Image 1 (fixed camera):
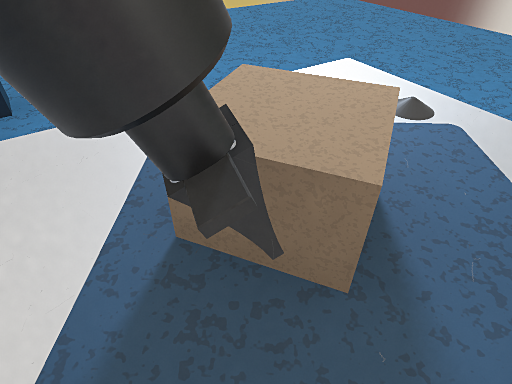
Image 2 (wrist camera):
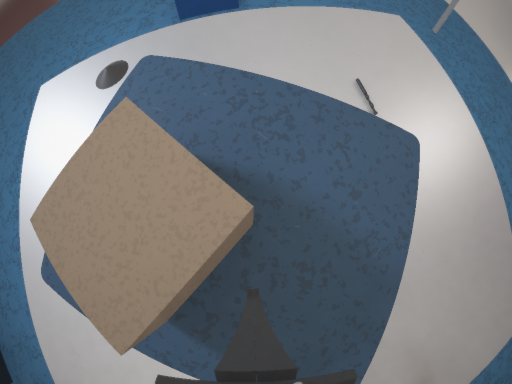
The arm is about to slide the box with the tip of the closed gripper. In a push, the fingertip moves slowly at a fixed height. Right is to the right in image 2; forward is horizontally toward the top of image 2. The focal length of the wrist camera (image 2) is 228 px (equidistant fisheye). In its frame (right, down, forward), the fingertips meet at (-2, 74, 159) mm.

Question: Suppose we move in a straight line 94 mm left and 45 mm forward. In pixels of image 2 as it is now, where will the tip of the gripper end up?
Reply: (138, 228)

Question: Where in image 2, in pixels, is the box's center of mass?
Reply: (139, 224)

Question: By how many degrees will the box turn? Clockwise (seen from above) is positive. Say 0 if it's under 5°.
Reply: 0

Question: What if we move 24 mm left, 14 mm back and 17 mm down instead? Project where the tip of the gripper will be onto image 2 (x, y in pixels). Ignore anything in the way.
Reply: (224, 304)

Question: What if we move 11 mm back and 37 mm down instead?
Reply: (253, 295)
